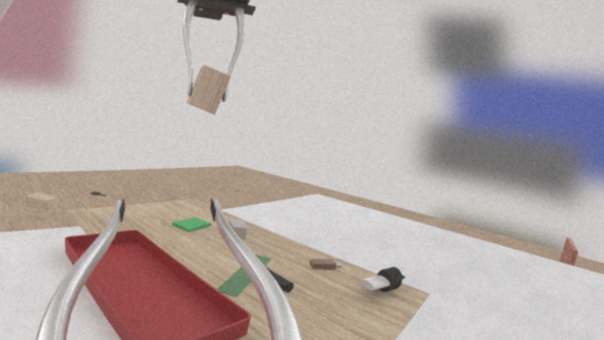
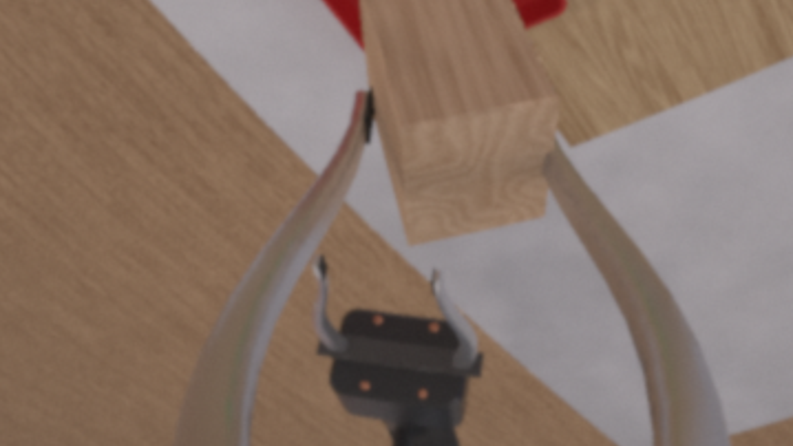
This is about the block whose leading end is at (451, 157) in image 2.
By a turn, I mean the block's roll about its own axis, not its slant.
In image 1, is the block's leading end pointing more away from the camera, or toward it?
toward
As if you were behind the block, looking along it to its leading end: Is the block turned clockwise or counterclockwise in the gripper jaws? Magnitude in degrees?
14° counterclockwise
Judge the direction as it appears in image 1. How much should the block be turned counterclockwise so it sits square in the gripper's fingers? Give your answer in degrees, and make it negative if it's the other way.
14
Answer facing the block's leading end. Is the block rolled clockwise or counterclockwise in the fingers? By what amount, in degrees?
14° clockwise
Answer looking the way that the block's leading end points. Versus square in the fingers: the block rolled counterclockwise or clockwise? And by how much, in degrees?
14° counterclockwise
